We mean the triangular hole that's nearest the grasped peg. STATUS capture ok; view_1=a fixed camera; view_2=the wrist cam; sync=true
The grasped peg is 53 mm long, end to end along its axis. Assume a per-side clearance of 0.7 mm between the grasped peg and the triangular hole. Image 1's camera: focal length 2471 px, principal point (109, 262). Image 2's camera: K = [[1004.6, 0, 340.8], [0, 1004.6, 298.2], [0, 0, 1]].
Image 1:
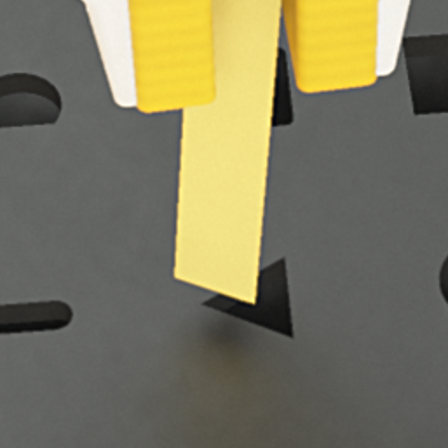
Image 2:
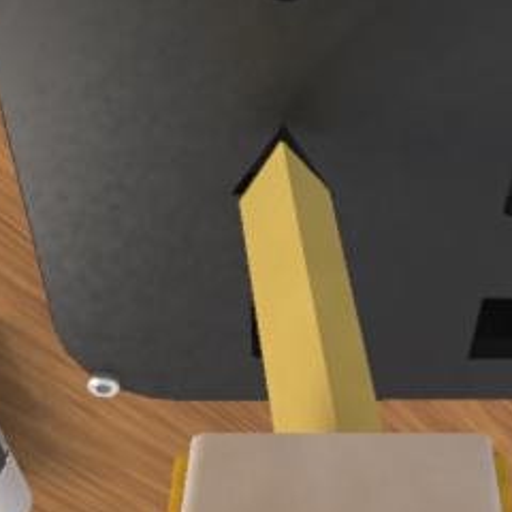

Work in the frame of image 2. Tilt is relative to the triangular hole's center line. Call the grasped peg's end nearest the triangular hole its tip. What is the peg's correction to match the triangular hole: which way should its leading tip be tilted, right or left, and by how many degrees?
Right, 7 degrees

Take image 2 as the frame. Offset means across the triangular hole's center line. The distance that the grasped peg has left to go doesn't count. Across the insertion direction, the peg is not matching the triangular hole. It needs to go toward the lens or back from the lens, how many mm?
Back from the lens, 4 mm.

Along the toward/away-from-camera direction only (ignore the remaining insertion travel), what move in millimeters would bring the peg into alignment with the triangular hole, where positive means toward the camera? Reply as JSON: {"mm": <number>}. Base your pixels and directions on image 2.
{"mm": -4}

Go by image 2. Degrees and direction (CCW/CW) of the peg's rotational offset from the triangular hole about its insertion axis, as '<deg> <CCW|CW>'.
3 CCW

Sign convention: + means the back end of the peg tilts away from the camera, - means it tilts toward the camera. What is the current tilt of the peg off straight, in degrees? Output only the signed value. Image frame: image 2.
+5

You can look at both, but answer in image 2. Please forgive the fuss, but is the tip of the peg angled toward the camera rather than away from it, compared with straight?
Yes
